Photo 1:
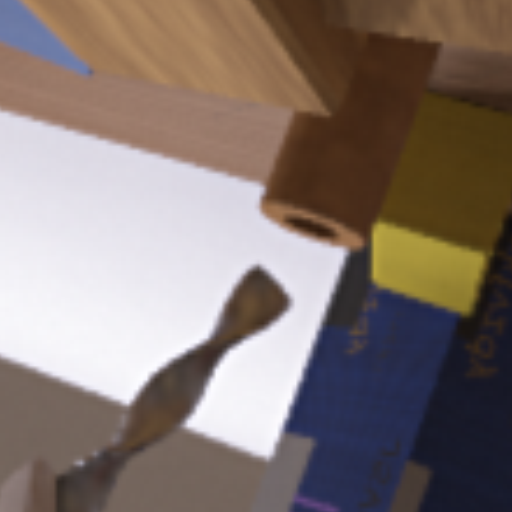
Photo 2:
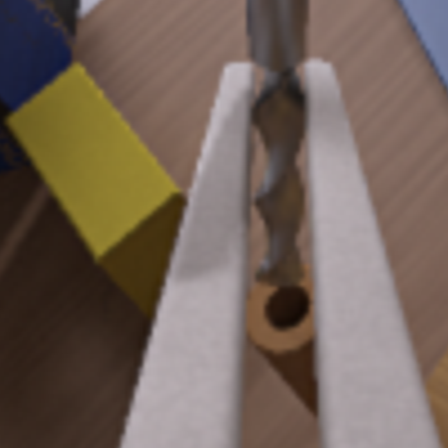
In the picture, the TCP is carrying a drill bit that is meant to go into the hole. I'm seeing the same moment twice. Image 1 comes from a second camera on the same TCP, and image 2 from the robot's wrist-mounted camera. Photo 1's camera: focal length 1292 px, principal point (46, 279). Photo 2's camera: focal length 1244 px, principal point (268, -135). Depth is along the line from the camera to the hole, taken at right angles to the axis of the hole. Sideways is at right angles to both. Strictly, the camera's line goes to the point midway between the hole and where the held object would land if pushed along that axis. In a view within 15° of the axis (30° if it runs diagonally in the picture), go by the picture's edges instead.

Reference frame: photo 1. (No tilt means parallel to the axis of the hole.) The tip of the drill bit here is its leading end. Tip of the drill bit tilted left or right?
Right
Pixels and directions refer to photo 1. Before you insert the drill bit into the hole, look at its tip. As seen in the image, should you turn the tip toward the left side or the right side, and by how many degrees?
The left side, 21 degrees
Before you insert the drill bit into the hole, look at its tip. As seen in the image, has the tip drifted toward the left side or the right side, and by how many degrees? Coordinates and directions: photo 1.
The right side, 21 degrees
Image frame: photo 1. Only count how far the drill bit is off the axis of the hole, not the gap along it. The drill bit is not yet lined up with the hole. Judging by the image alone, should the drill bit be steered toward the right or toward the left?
Toward the right
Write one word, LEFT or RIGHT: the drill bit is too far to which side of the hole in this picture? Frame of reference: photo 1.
LEFT
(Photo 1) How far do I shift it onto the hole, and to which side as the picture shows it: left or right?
1.6 mm to the right
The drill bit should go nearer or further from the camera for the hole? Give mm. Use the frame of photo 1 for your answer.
Further, 1.1 mm.
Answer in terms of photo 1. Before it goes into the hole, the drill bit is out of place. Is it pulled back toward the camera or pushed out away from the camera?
Pulled back
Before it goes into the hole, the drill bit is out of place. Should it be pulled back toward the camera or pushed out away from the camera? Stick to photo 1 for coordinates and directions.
Pushed out
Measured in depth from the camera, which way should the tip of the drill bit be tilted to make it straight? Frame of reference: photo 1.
Toward the camera
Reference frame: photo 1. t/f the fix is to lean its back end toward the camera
false
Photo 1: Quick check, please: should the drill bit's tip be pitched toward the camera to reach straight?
Yes
